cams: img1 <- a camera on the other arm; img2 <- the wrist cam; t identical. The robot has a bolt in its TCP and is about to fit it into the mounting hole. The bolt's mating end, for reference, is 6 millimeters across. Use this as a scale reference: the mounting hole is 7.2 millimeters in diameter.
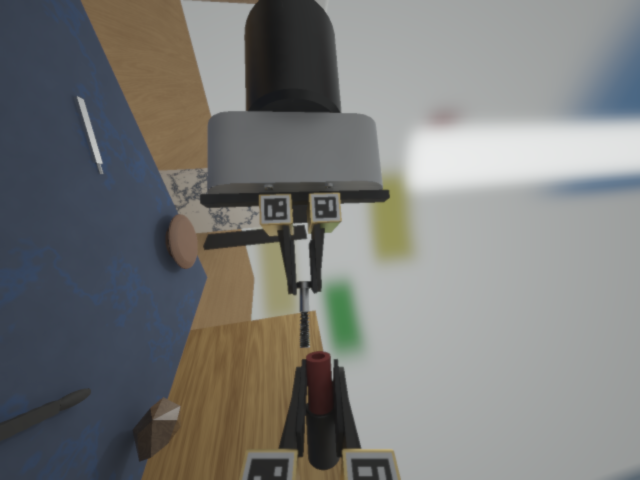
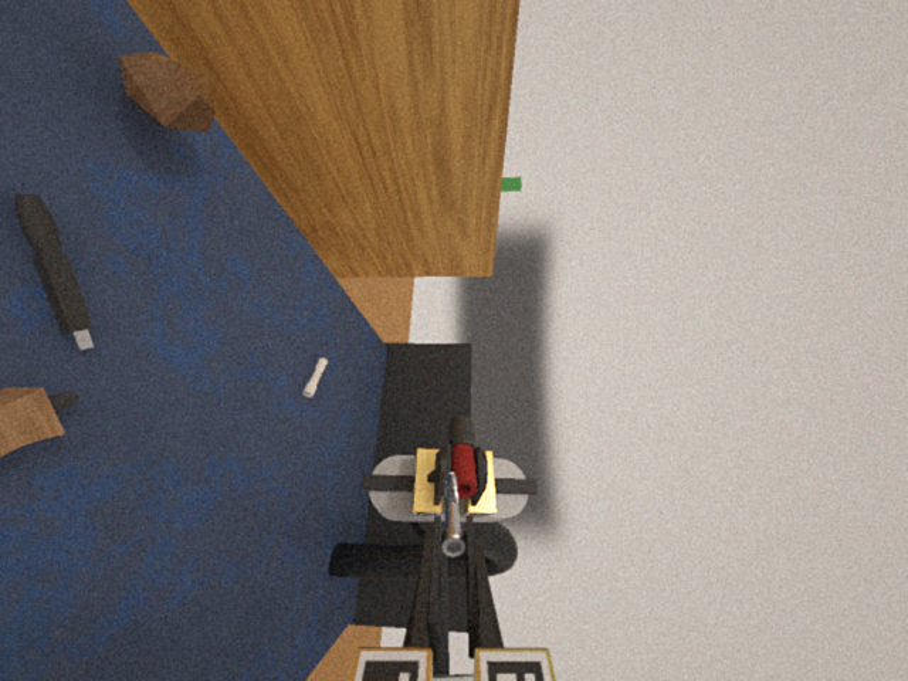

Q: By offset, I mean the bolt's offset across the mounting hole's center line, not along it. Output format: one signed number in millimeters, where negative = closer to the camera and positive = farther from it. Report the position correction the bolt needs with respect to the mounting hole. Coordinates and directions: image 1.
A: -9.4
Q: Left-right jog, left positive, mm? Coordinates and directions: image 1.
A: -6.9 mm
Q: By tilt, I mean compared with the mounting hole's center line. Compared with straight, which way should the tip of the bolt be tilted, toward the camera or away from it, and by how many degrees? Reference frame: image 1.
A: Away from the camera, 12°
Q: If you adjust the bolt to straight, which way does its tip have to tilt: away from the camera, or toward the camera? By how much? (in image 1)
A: Away from the camera, 12 degrees
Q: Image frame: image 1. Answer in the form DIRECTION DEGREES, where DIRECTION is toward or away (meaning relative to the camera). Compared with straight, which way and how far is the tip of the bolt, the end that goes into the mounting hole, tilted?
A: toward 12
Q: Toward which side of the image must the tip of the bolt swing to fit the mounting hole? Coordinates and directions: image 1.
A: Right
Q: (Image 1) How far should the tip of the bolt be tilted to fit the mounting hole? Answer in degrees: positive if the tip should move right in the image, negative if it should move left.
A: +2°
